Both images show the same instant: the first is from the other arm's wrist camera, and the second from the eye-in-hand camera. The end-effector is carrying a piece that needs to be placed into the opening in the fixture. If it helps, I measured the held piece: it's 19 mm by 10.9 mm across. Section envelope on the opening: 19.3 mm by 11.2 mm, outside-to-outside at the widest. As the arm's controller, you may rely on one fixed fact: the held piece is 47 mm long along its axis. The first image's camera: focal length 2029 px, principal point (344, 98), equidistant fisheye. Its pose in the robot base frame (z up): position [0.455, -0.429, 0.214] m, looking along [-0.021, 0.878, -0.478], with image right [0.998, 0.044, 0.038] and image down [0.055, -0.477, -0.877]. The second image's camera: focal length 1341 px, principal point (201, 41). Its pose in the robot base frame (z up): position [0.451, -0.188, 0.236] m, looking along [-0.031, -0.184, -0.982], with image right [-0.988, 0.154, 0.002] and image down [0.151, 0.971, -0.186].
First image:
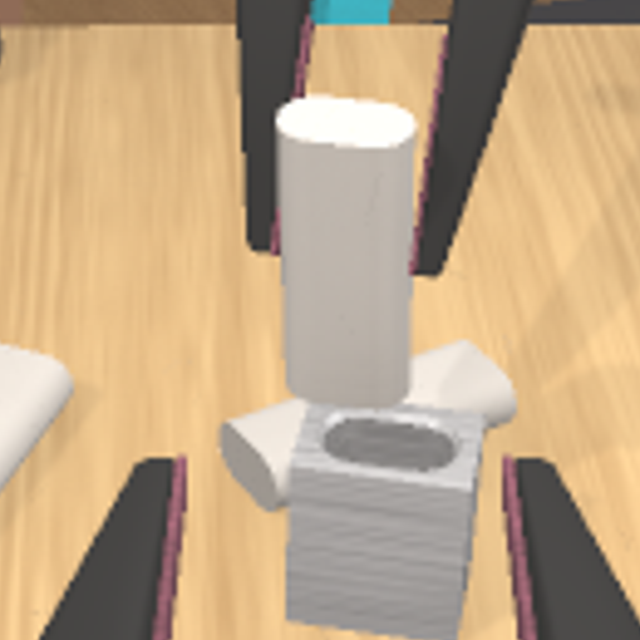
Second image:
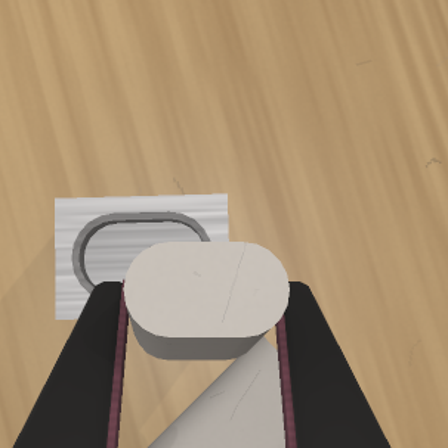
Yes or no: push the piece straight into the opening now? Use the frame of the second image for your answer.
No. Tilt the piece's rear end 6° down in the image, pivoting on its leading end. Move the piece 8.3 mm left and 9.8 mm up in the image. Then guide it straight in.

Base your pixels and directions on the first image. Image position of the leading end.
(347, 381)

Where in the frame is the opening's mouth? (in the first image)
(389, 439)

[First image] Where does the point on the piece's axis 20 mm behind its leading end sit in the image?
(347, 278)

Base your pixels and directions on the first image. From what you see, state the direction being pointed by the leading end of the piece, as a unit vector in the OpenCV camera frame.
[0.01, 0.83, 0.56]

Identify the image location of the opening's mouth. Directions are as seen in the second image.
(142, 256)

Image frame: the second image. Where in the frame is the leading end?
(196, 322)

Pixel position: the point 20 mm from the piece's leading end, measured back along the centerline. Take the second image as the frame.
(200, 310)

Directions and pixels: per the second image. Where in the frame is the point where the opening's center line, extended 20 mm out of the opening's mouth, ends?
(136, 252)

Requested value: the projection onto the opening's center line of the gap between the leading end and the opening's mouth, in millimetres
1.9 mm

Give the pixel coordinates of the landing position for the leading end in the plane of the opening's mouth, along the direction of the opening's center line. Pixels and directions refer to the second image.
(196, 322)

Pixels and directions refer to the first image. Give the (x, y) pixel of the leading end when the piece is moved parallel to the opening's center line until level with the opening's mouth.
(347, 392)
